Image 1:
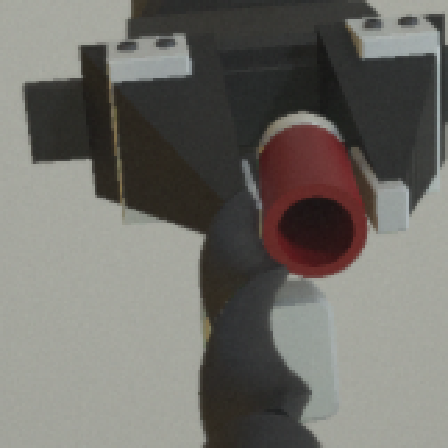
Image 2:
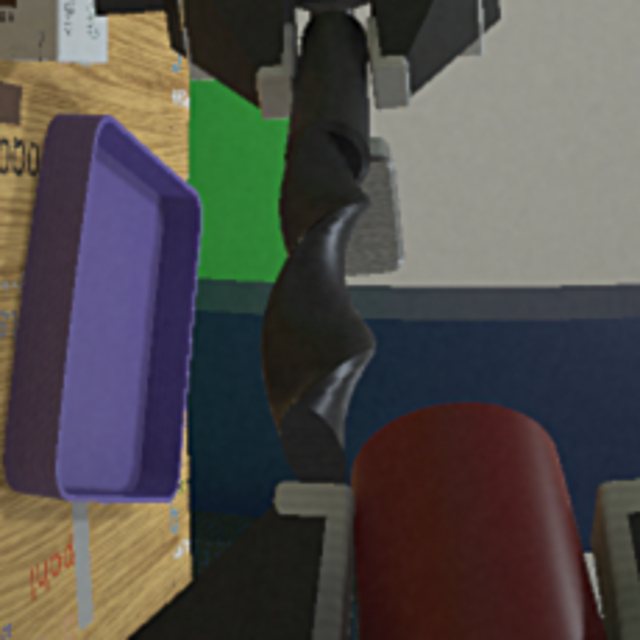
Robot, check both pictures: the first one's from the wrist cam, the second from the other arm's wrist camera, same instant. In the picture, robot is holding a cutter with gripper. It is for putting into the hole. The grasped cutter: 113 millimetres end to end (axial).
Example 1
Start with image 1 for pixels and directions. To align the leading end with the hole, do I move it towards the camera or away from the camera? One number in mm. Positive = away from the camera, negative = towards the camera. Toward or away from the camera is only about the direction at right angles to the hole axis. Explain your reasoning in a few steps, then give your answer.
Image 1: leading end at (239, 226), hole at (315, 232)
Image 2: leading end at (313, 453), hole at (455, 476)
Let g be the gap along the axis, d the offset away from image 1's camera, and s the offset to the right in image 1
s ≈ -12.0 mm
In image 1 it looks -2.9 mm out along the axis: 0.43 g + 0.9 d + 0.07 s = -2.9
In image 2 it looks 3.9 mm out along the axis: 0.72 g + 0.68 d - 0.11 s = 3.9
Solving: g = 10.5 mm, d = -7.3 mm
So: 7.3
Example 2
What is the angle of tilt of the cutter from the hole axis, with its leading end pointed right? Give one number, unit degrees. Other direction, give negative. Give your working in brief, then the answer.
Leading end at (239, 226)
50 mm back along its center line: (255, 397)
If it were straight, that would be at (245, 411)
The difference has a component of 11.2 px right
At about 8.95 px/mm, that's 11.2 / 8.95 = 1.3 mm
Its tail end leans asin(1.3 / 50) = 1° that way, so its leading end points left
So: -1
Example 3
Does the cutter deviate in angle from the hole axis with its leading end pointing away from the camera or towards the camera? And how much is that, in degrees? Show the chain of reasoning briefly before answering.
If it were straight, the cutter would be seen about 25° from end-on
It's seen about 23° from end-on
Its tail end leans 25 - 23 = 2° towards the camera, so its leading end points away from the camera
So: 2° away
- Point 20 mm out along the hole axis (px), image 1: (326, 288)
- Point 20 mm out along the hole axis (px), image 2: (434, 334)
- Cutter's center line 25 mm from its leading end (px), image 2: (320, 308)
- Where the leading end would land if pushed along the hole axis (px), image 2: (314, 535)
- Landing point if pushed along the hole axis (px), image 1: (238, 199)
